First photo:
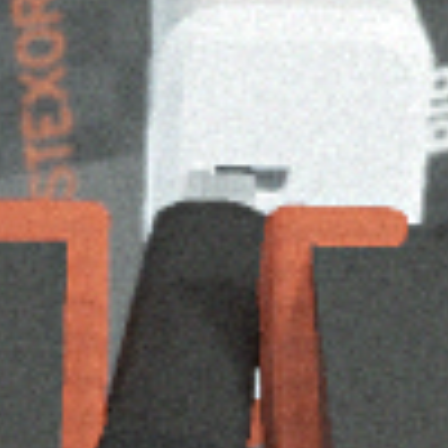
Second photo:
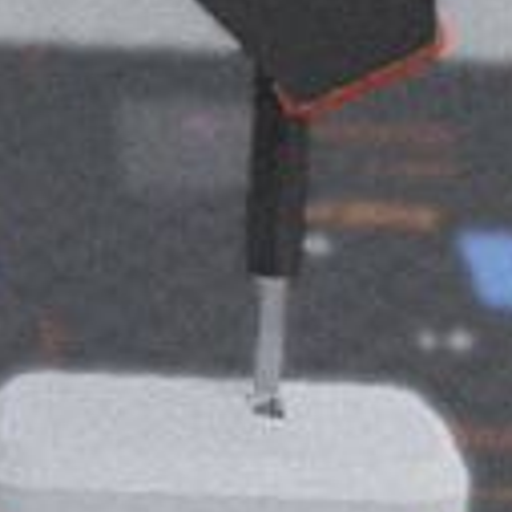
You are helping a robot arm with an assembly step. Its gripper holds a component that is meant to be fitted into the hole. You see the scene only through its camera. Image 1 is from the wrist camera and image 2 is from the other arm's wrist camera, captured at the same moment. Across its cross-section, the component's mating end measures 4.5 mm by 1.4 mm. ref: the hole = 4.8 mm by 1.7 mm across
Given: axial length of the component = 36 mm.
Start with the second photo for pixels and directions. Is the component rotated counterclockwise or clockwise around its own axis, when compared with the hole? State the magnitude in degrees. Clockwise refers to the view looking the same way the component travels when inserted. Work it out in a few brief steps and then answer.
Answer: Across its tip, its midline runs from [253, 387] to [277, 388]
Matched to the hole, that would run from [253, 387] to [277, 388]
So it's rolled about 0°
Answer: 0°

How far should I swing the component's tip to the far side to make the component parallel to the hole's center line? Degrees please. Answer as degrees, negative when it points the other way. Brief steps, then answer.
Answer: If it were straight, the component would be seen about 73° from end-on
It's seen about 80° from end-on
Its tail end leans 80 - 73 = 7° to the far side, so its tip points to the near side
Answer: +7

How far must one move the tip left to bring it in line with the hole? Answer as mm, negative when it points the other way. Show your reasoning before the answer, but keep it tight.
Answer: Tip at [265, 387], hole at [265, 404]
Gap along the axis ≈ 0.4 mm
Pushed straight in, it lands at [265, 394]
Its miss has a component of 1.2 px left
Scale that way ≈ 16.85 px/mm
Offset = 1.2 / 16.85 = 0.1 mm
Answer: -0.1

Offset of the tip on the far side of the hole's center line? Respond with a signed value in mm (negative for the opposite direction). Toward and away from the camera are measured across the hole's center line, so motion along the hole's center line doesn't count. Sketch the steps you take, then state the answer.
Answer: The second photo: tip at [265, 387], hole at [265, 404]
The first photo: tip at [222, 181], hole at [252, 180]
Let g be the gap along the axis, d the offset away from the second photo's camera, and s the offset to the right in the second photo
s ≈ -0.1 mm
In the second photo it looks 1.0 mm out along the axis: 0.95 g + 0.3 d = 1.0
In the first photo it looks -1.9 mm across the axis (right is positive): -0.97 d + 0.25 s = -1.9
Solving: g = 0.4 mm, d = 1.9 mm
Answer: +1.9

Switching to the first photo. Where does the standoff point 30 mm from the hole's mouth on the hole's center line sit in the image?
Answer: [285, 408]

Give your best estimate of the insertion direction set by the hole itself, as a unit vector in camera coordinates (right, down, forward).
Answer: [0.02, -0.45, 0.89]

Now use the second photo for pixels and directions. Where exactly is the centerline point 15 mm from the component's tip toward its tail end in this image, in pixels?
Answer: [281, 129]

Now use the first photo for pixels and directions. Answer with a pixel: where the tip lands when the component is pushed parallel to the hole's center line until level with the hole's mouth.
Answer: [221, 179]

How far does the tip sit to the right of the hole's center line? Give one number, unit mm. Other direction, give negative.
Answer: -1.9

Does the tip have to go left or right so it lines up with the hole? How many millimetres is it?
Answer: Right, 1.9 mm

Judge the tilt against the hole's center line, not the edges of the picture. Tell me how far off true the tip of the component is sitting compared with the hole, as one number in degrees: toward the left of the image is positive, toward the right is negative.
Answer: -7°

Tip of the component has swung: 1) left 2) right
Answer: 2
